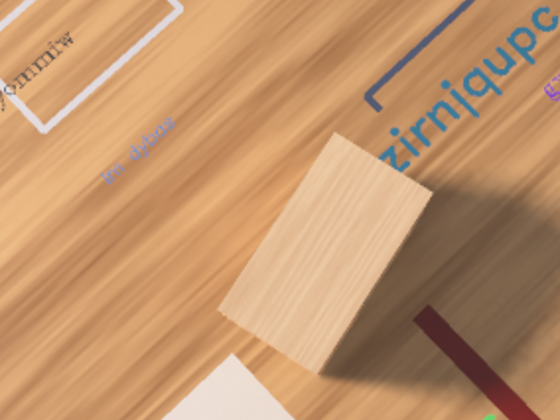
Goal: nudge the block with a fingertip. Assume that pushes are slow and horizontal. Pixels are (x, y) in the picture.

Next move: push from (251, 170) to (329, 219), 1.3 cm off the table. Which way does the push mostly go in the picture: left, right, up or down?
right

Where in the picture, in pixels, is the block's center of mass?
(326, 262)

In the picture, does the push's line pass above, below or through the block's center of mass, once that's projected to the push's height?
Above it

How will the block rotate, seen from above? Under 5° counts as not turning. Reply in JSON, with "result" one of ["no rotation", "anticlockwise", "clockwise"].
{"result": "clockwise"}
